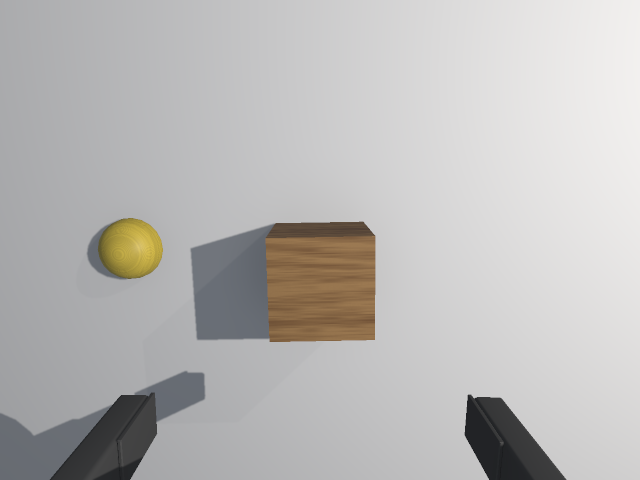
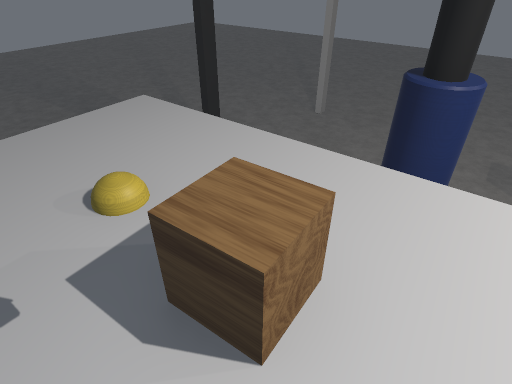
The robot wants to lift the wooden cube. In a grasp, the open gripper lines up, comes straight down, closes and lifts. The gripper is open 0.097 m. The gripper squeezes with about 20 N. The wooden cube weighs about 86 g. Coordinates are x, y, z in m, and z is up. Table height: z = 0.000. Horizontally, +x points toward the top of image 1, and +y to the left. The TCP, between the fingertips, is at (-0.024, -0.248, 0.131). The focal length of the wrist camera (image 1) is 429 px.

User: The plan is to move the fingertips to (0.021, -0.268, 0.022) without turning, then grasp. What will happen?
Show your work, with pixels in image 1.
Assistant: Open fingertips: (260, 222) and (438, 224)
Their height above the table: 0.022 m
Way in: clear.
The fingers overlap it by 0.030 m from their tips.
They meet a corner or a slope.
That's too steep for friction to hold.
Answer: It slips out as the fingers close.

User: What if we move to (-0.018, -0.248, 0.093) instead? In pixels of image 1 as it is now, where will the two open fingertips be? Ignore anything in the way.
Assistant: (190, 345) and (433, 348)

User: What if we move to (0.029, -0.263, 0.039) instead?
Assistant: (245, 211) and (438, 214)

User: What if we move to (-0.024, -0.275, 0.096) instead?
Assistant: (256, 362) and (503, 364)

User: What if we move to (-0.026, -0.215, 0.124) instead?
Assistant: (61, 408) and (357, 410)

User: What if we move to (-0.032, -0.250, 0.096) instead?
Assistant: (194, 382) and (439, 384)

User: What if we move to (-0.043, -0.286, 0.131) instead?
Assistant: (279, 468) and (579, 469)
